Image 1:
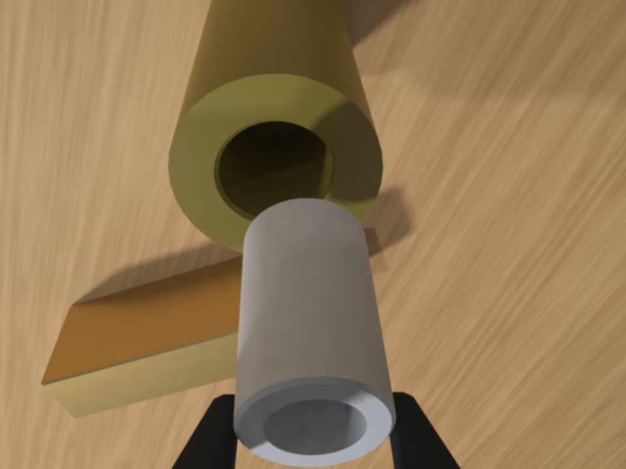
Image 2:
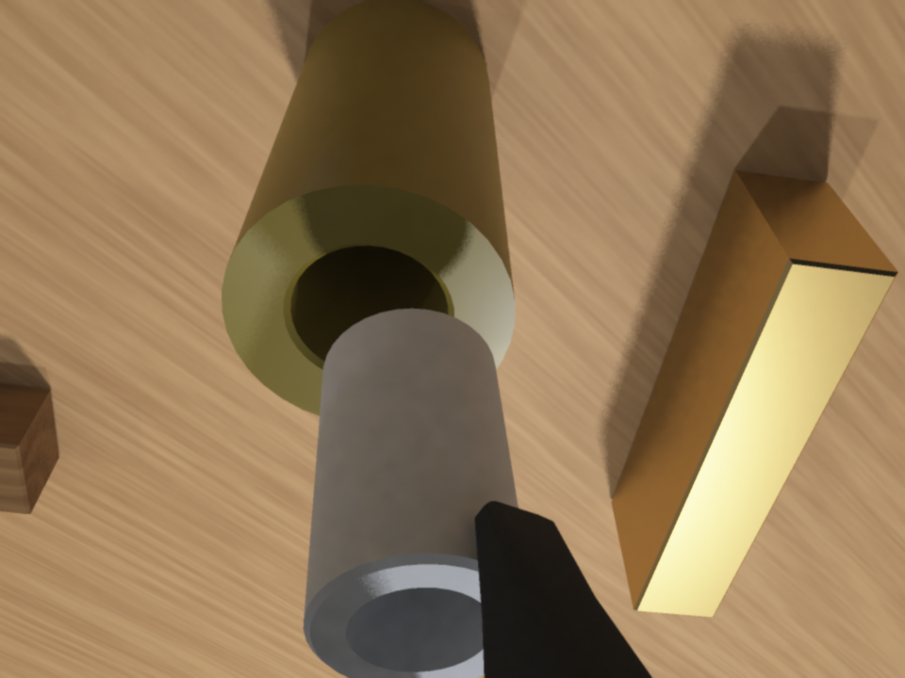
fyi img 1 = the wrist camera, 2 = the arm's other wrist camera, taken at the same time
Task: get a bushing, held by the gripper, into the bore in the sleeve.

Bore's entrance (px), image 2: (369, 317)
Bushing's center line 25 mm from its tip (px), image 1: (314, 411)
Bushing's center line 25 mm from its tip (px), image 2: (419, 607)

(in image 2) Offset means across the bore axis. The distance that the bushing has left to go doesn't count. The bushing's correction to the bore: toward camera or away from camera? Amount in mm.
Away from camera, 2.2 mm.

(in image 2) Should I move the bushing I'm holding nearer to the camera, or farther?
I should move it farther.
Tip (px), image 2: (409, 377)

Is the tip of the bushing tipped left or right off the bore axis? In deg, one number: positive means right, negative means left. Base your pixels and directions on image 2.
-4

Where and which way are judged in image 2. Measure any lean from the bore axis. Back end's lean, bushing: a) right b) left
a
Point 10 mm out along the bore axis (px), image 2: (362, 376)
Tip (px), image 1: (305, 246)

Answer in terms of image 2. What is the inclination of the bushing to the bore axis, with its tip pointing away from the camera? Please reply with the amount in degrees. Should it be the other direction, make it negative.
-2

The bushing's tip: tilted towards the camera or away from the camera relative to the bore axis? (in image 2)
Towards
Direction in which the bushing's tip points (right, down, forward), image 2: [-0.07, -0.62, 0.78]
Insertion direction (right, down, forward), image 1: [-0.05, -0.61, 0.79]
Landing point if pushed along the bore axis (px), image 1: (301, 195)
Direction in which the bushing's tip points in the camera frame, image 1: [-0.05, -0.66, 0.75]
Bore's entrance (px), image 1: (276, 175)
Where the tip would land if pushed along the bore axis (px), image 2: (413, 304)
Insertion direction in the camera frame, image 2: [-0.01, -0.60, 0.80]
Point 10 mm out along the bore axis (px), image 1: (277, 215)
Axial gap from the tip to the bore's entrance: 12.3 mm

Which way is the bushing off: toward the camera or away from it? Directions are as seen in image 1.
Away from the camera, 3.6 mm.

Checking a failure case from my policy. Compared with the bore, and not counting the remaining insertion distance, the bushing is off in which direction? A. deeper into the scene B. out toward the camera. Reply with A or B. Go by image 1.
A

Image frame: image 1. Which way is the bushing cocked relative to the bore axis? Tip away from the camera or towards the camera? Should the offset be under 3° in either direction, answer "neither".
Towards

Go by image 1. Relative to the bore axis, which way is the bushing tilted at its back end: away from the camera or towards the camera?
Away
